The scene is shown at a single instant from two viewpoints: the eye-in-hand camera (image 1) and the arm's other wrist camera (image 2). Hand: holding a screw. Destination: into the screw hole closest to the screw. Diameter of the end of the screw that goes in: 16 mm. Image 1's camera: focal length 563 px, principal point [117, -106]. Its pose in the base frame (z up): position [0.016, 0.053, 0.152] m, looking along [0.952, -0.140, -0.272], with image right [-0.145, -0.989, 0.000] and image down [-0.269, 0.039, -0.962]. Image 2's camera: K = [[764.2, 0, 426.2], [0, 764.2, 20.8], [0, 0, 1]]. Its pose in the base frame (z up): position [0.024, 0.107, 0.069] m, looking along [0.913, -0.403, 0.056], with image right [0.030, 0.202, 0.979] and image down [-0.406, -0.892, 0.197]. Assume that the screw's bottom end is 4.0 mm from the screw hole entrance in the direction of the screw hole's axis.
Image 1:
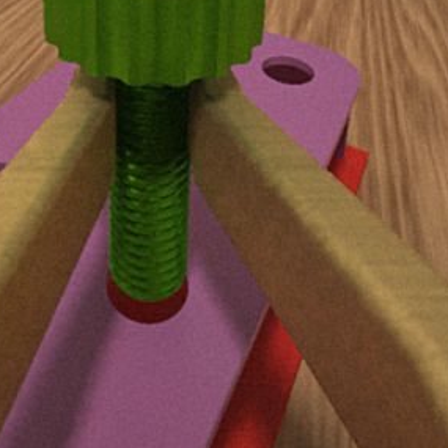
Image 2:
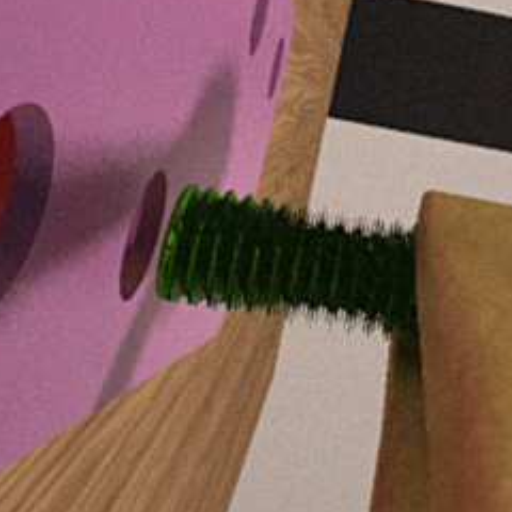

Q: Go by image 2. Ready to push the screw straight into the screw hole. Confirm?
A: Yes. It's lined up and straight, so push it straight in.
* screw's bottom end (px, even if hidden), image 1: [148, 267]
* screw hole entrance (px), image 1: [147, 282]
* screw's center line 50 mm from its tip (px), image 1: [151, 50]
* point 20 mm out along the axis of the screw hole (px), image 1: [148, 203]
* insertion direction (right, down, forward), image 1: [0.00, 0.96, 0.27]
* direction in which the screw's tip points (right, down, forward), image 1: [0.00, 0.96, 0.27]
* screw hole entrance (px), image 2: [144, 234]
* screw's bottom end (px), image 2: [175, 240]
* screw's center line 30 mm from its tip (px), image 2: [395, 279]
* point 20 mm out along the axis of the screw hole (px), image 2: [293, 261]
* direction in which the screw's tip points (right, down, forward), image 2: [-0.98, -0.19, -0.05]
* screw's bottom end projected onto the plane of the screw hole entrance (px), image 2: [145, 234]
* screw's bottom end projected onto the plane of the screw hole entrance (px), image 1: [147, 282]
